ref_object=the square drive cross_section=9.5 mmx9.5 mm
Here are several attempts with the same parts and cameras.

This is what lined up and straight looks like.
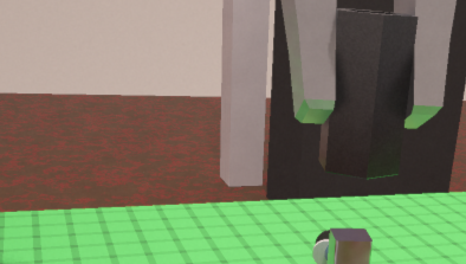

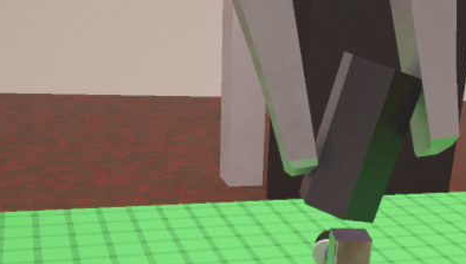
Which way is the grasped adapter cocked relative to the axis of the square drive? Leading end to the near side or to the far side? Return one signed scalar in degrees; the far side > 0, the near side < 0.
-5
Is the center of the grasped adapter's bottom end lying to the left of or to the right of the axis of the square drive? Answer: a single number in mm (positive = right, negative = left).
-4.5
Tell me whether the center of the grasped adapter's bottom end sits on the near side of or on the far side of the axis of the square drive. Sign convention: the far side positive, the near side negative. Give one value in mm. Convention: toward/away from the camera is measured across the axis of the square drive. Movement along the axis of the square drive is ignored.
-1.6
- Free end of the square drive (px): (351, 234)

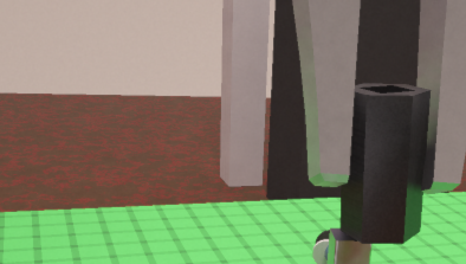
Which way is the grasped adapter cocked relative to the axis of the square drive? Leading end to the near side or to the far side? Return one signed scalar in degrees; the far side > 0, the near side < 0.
1
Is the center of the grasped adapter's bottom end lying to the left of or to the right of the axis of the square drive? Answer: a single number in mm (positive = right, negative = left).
7.3
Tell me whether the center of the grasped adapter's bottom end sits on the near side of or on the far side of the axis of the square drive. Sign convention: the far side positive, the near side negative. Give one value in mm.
2.0
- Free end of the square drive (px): (351, 234)

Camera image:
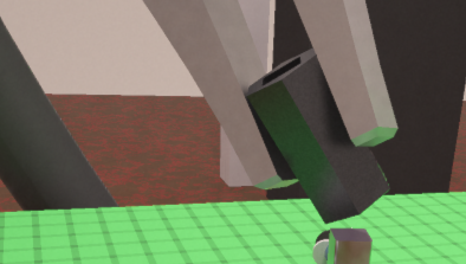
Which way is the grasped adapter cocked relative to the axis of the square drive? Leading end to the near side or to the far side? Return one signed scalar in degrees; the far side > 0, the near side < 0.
8
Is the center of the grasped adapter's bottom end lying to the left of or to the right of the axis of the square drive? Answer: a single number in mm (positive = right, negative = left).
0.3
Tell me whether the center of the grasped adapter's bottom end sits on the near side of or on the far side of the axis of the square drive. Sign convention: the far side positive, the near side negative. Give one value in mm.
-1.6
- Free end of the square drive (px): (351, 234)

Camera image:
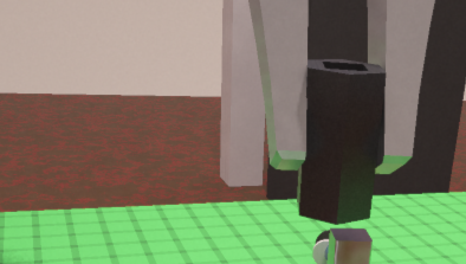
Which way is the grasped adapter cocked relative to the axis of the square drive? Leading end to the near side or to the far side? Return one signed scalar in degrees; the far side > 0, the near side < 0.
3
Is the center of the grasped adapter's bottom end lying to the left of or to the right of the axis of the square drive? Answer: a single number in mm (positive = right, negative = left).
-5.2
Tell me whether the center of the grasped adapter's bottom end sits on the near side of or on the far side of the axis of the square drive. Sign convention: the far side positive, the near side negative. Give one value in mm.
2.5
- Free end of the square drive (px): (351, 234)

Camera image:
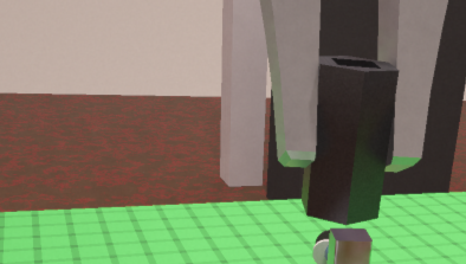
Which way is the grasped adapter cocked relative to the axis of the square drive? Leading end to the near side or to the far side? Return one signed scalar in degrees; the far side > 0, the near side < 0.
3
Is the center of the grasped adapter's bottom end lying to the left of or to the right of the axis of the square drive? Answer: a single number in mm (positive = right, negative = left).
-3.6
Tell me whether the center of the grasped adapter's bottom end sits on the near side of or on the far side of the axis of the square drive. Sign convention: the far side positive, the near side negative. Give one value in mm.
-0.7
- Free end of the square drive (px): (351, 234)

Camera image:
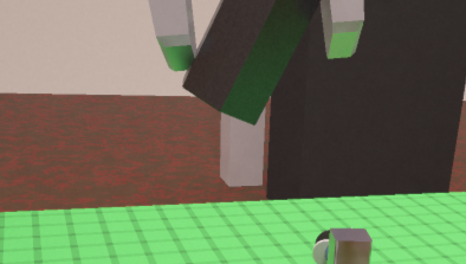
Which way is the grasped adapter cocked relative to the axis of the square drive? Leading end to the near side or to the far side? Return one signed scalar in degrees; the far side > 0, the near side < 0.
-2
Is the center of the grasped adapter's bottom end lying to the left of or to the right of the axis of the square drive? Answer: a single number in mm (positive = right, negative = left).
-33.4
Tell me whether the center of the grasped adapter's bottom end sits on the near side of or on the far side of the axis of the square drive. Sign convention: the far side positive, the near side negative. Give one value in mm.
-3.3
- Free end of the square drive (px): (351, 234)
